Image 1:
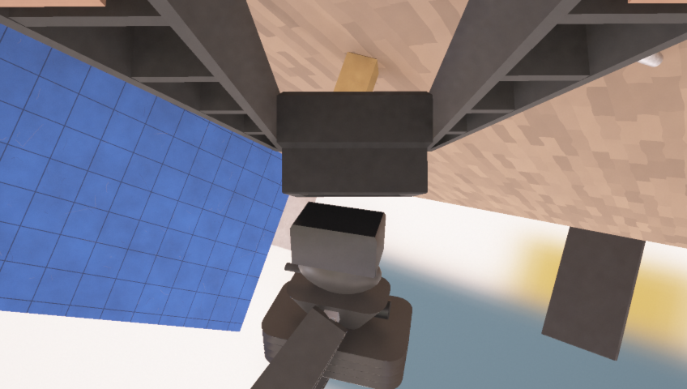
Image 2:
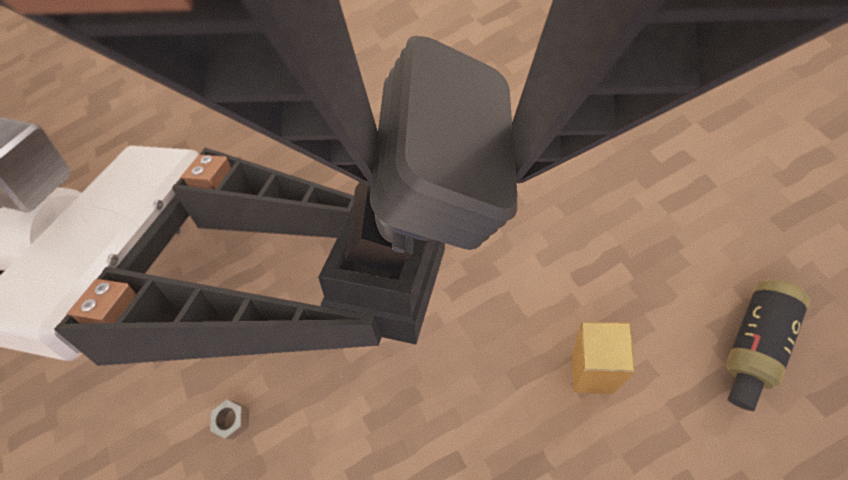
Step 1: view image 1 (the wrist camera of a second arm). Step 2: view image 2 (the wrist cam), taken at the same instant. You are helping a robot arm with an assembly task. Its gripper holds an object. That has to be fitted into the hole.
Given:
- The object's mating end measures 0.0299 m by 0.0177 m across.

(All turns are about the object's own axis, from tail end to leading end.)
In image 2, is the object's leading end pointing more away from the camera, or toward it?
away

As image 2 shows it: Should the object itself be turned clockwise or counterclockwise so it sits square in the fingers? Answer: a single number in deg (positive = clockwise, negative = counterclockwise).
-2

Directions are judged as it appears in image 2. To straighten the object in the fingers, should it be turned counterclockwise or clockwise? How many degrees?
counterclockwise, 2°
